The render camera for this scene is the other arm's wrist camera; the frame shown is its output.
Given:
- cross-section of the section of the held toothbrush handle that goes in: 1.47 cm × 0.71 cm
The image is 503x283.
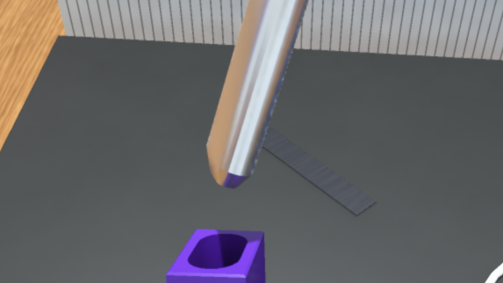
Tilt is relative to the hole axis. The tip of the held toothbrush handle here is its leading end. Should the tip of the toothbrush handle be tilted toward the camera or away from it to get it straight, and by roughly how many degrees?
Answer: Toward the camera, 5°
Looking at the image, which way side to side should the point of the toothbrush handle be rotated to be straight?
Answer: Right
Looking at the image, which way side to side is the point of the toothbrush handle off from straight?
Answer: Left
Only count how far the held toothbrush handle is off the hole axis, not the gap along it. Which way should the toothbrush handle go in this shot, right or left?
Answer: It should go left.
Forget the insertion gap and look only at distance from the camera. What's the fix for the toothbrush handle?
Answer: Move it toward the camera.
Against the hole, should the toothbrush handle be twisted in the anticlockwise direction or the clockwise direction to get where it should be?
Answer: clockwise
